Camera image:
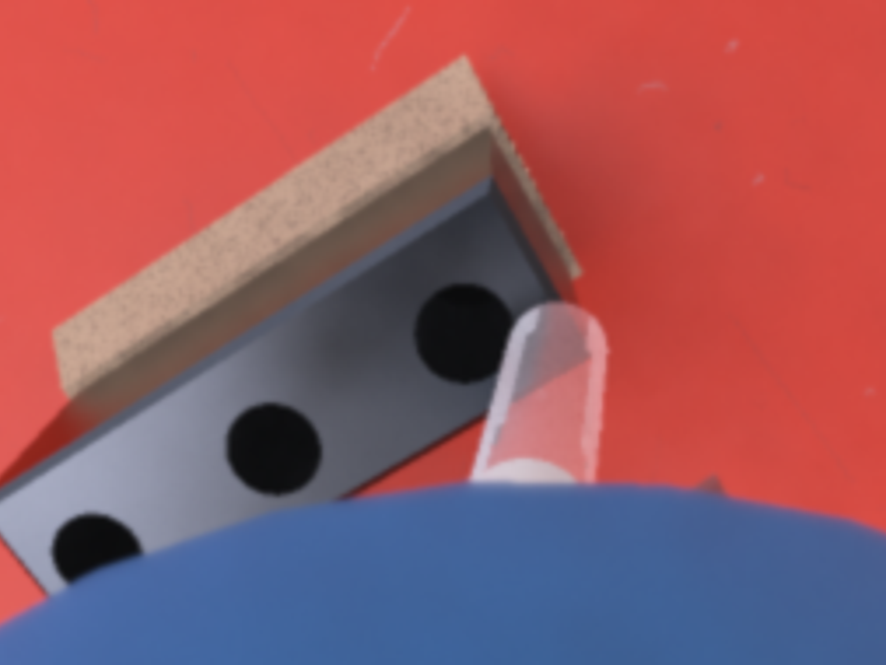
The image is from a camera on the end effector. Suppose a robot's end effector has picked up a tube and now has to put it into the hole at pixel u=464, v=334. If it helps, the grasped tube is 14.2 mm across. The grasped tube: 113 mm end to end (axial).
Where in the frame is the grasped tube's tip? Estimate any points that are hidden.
[557, 349]
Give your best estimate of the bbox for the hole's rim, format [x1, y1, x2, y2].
[414, 283, 514, 384]
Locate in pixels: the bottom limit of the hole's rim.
[464, 384]
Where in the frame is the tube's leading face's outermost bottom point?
[556, 391]
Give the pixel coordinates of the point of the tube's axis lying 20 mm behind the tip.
[548, 398]
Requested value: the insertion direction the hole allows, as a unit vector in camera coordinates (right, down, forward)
[0.02, -0.46, 0.89]
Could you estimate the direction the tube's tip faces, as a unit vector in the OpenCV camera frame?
[0.13, -0.53, 0.84]
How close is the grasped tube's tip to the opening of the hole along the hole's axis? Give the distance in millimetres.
Unclear when looking along the axis: roughly 0 to 20 mm. A look from the side would settle it.
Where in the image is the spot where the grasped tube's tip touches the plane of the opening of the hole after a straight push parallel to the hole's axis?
[556, 344]
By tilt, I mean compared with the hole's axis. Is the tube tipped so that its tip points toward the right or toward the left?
Its tip points toward the right.
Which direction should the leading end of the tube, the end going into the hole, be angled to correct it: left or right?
left
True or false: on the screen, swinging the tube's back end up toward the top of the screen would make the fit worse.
False
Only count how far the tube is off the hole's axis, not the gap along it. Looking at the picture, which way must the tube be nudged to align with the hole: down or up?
Up
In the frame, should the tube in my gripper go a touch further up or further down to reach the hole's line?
up
